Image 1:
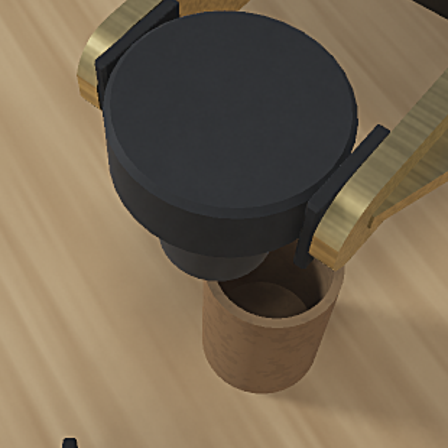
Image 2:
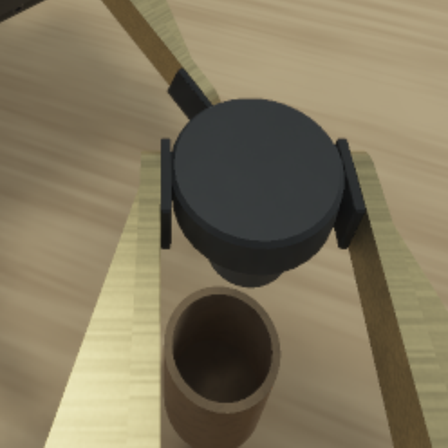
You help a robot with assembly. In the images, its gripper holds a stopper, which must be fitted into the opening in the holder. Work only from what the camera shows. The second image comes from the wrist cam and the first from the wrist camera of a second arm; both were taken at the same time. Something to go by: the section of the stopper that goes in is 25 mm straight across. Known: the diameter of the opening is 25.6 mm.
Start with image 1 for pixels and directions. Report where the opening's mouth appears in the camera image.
(273, 263)
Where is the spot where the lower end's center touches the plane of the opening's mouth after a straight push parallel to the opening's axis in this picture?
(213, 293)
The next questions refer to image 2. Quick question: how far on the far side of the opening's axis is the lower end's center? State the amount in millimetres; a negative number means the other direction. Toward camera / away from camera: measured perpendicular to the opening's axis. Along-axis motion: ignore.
15
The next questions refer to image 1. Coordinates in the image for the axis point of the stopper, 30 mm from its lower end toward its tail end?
(228, 127)
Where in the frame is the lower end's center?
(215, 228)
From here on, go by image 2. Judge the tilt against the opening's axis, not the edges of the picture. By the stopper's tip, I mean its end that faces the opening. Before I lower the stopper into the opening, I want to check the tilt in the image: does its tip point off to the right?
Yes
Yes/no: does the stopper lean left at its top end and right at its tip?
yes
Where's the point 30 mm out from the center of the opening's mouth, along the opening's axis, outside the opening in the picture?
(231, 297)
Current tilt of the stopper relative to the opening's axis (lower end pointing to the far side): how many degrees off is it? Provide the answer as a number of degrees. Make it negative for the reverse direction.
1
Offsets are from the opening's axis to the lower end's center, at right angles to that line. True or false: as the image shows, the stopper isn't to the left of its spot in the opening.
True
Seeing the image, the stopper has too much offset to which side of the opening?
The right
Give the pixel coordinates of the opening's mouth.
(221, 345)
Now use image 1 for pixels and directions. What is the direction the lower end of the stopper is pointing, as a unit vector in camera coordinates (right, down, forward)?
[-0.03, 0.43, 0.90]
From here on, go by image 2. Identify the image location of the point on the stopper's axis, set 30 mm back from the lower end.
(254, 177)
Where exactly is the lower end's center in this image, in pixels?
(247, 244)
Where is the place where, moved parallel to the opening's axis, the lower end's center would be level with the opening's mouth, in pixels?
(237, 290)
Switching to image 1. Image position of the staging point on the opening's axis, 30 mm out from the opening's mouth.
(288, 183)
